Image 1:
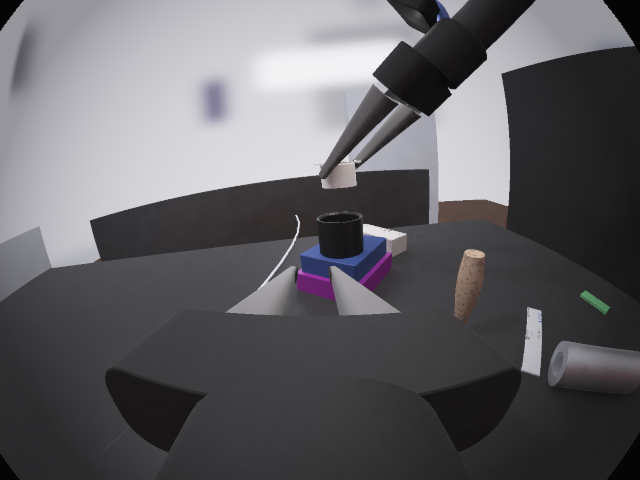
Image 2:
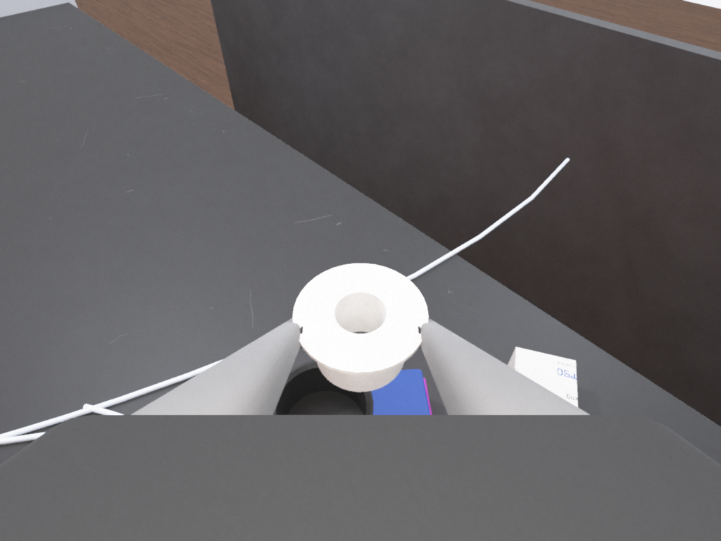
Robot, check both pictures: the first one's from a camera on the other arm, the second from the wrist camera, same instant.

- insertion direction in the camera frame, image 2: [0.00, 0.68, 0.74]
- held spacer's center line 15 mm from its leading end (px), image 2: [360, 331]
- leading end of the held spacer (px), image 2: [360, 350]
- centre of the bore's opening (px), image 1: [339, 216]
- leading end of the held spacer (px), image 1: [339, 186]
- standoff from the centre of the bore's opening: 31.4 mm
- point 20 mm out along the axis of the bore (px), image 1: [338, 198]
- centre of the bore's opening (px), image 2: [321, 404]
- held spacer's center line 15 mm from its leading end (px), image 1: [338, 173]
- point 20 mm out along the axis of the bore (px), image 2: [318, 384]
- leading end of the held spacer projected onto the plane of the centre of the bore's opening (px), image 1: [341, 212]
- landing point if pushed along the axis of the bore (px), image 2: [360, 385]
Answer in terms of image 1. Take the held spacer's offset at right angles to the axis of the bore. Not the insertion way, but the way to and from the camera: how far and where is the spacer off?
21.4 mm too far from the camera
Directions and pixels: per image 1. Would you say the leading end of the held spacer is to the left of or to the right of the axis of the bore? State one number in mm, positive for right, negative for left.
2.5
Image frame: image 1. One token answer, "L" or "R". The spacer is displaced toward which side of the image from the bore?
R
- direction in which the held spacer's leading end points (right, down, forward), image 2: [0.00, 0.68, 0.74]
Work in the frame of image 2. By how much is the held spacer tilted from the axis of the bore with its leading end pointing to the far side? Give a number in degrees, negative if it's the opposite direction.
0.0
